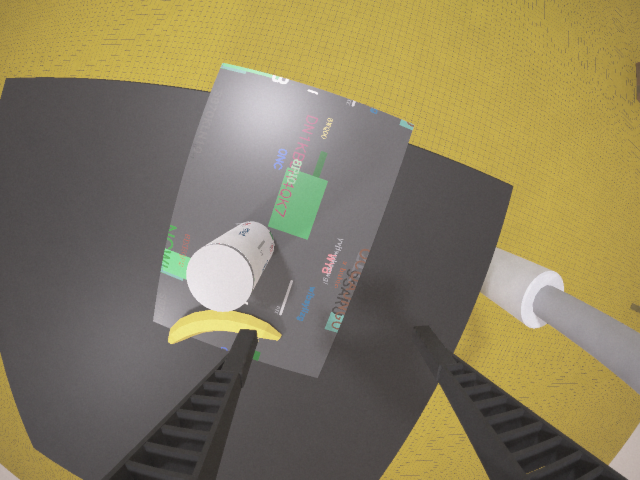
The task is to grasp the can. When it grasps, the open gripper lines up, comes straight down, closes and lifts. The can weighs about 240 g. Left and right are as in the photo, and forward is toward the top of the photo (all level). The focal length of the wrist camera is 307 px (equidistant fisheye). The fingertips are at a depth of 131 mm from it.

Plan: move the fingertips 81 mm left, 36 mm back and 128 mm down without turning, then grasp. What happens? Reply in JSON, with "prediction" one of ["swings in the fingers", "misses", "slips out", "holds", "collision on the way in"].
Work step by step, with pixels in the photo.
Open fingertips: [197, 300] and [272, 302]
Their height above the table: 97 mm
Way in: clear.
Between the pads: nothing. They close 5 mm to the side of it.
Answer: {"prediction": "misses"}

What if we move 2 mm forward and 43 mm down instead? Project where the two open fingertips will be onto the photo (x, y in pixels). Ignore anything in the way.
[269, 296] and [390, 295]

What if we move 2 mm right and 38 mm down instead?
[273, 303] and [396, 301]
